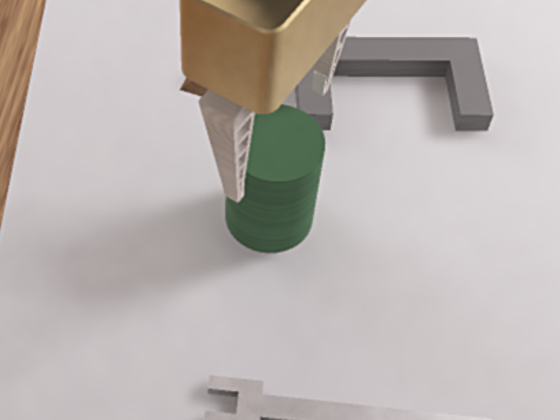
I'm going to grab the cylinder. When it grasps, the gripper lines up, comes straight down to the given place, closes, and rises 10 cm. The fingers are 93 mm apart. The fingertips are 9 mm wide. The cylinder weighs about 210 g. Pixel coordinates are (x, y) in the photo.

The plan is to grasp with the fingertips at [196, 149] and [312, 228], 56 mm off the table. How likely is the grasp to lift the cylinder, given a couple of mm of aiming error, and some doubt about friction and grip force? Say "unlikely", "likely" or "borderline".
borderline
